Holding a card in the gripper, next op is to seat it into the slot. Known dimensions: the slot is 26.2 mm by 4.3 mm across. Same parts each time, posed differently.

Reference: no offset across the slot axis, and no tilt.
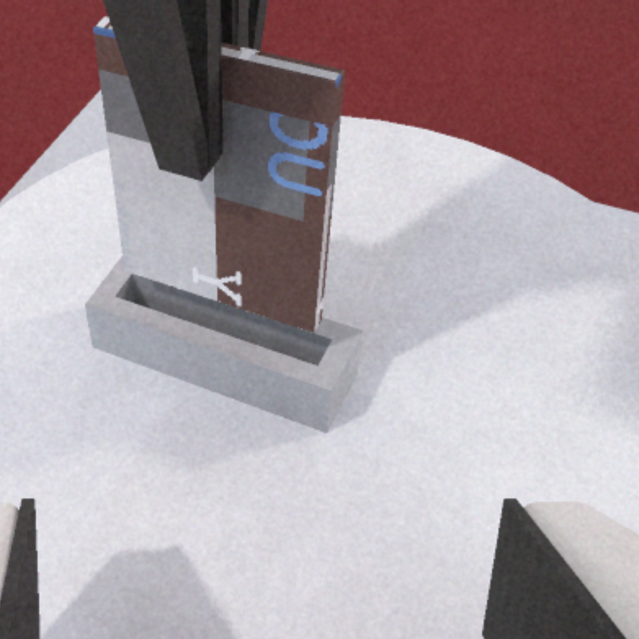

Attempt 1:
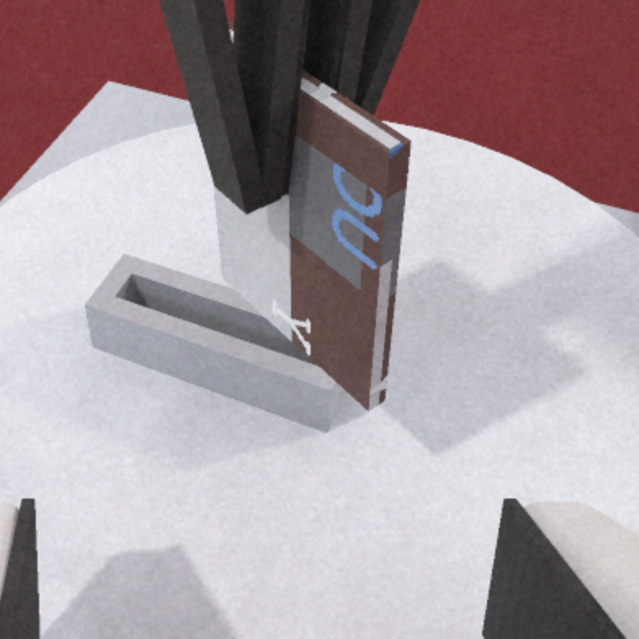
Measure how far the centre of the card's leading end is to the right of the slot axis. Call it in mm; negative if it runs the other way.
8.7
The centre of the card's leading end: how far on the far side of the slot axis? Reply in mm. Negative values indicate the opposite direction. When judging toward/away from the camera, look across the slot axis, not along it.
-9.3
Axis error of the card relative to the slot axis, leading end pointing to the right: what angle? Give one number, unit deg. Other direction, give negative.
3
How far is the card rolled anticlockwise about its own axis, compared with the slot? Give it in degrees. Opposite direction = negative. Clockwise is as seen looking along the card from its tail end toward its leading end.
-28
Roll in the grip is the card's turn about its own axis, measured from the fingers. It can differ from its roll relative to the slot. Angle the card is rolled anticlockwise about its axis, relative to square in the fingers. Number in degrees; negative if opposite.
0
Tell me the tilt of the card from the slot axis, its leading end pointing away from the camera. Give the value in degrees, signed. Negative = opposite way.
1
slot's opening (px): (220, 317)

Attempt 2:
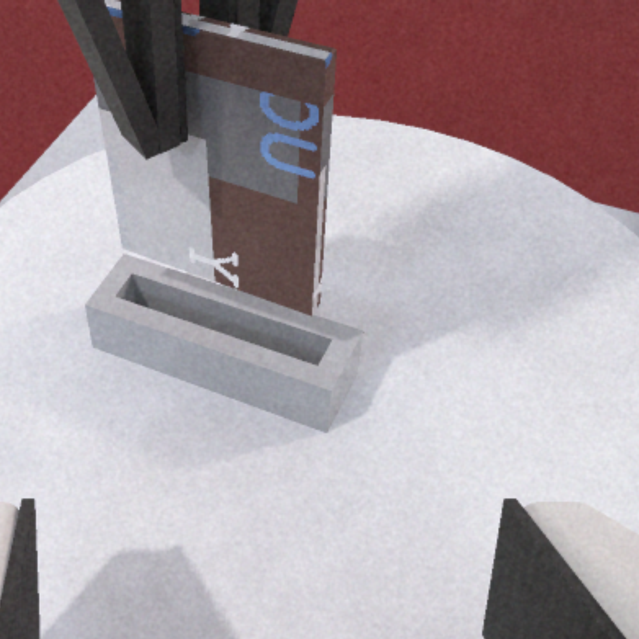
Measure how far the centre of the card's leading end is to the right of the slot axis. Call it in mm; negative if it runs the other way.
-0.2
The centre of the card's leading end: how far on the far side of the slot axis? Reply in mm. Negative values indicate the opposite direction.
0.1
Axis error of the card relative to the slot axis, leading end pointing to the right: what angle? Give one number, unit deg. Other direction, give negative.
1
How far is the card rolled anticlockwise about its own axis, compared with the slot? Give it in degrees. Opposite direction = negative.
-2
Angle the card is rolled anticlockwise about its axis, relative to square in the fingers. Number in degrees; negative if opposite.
28
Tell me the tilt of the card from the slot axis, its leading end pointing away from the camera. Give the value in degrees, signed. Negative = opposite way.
2
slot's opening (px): (220, 317)

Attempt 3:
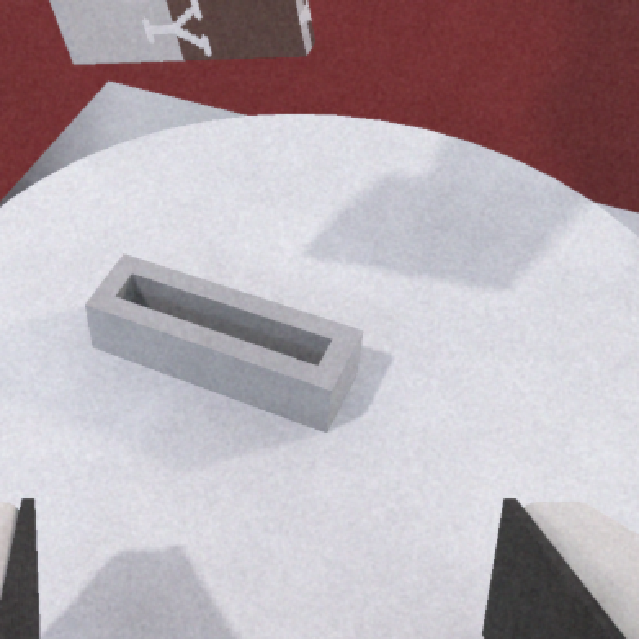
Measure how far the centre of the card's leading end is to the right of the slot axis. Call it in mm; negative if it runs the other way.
-2.4
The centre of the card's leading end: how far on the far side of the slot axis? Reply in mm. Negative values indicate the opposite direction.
-0.2
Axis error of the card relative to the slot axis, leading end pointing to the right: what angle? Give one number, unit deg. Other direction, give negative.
13
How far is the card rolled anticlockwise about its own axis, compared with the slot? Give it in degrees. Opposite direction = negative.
2
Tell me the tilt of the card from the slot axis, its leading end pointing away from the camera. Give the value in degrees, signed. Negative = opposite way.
-6
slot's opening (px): (220, 317)

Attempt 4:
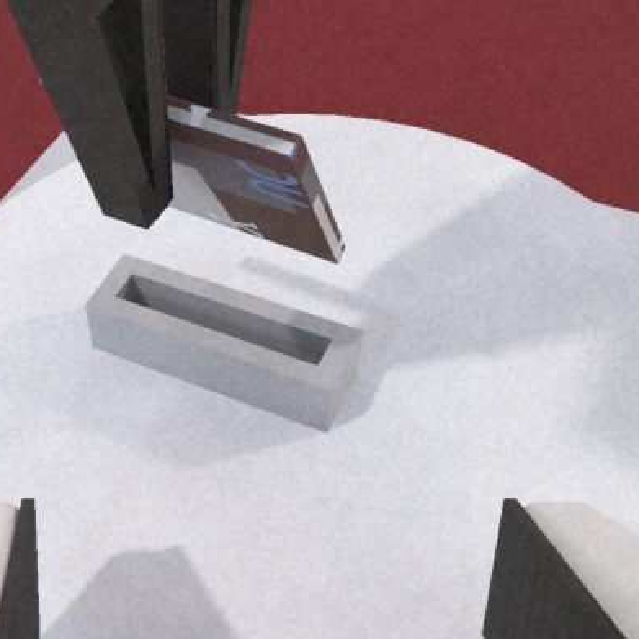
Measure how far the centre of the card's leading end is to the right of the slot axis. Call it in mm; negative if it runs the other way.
2.7
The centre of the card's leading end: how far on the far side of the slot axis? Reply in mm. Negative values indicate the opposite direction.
5.6
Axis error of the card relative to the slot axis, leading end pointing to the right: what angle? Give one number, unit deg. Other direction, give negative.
12
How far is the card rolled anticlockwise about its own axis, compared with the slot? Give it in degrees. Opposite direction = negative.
-2
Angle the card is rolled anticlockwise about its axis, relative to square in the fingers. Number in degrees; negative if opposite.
1
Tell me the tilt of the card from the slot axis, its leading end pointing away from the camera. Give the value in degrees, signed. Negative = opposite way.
30
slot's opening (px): (220, 317)

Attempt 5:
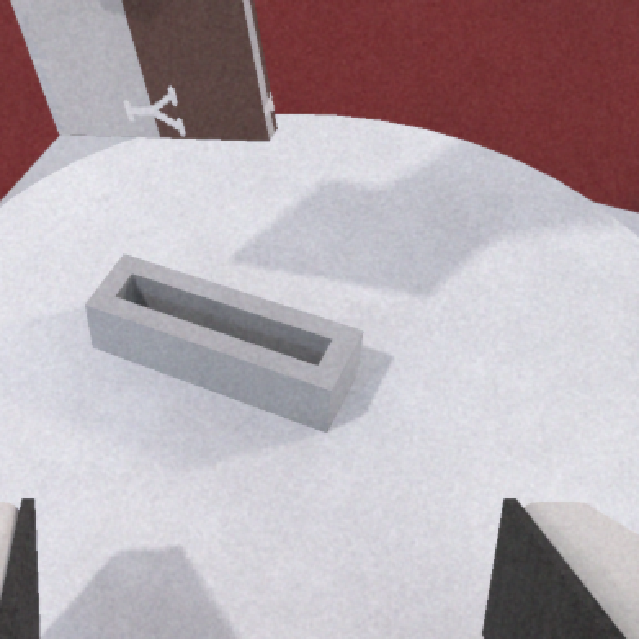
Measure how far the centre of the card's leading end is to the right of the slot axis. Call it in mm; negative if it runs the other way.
-5.2
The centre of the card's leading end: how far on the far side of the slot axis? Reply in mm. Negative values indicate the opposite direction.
3.1
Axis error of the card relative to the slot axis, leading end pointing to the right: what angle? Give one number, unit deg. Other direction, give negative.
10
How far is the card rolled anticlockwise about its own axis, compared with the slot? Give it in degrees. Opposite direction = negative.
3
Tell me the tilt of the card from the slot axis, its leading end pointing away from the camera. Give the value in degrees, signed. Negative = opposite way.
-6
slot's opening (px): (220, 317)

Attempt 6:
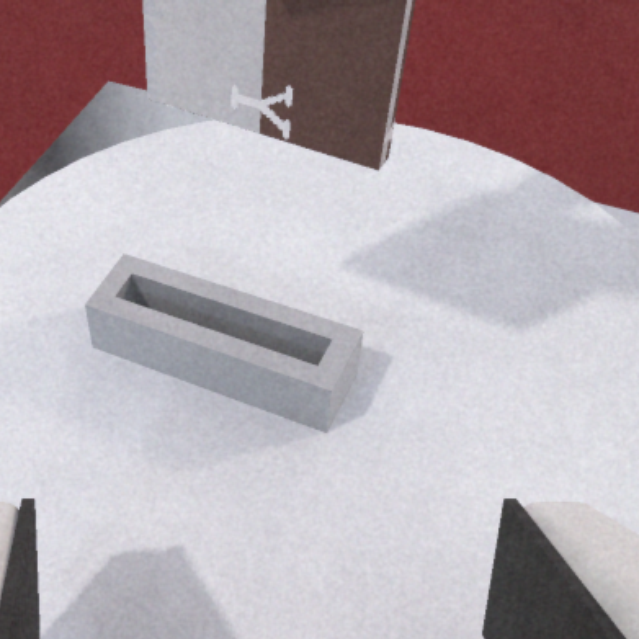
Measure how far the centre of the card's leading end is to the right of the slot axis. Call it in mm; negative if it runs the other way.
4.4
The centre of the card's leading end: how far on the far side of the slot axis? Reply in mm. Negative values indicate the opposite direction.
-2.3
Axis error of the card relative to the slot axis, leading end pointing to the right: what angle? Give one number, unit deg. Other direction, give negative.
-2
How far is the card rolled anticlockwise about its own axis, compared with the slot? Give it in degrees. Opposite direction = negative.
-4
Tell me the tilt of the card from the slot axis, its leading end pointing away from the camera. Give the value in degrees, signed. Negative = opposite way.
-2
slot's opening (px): (220, 317)

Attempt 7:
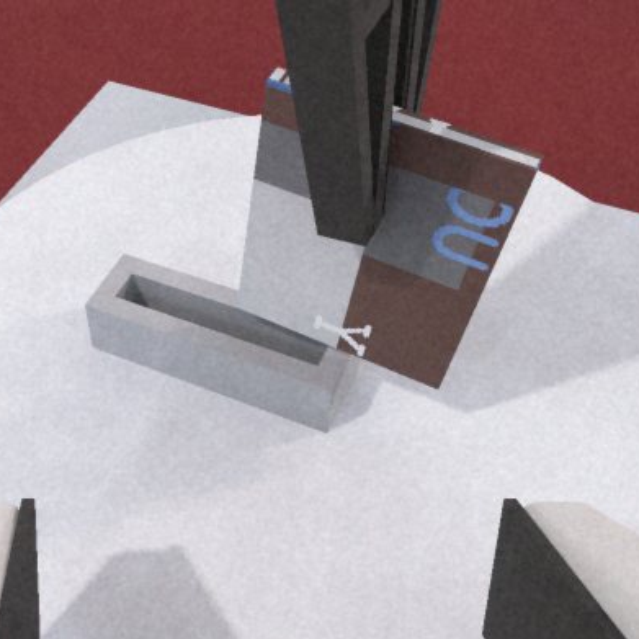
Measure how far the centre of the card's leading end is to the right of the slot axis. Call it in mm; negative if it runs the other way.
13.4
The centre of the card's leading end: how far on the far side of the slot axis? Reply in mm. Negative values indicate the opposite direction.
-4.5
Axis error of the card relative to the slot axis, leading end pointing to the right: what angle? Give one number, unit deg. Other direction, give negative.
-5
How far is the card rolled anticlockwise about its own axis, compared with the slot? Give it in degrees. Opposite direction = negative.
0
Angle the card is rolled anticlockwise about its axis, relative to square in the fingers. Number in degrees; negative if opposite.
0
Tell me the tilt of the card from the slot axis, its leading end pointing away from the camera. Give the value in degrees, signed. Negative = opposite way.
4
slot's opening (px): (220, 317)
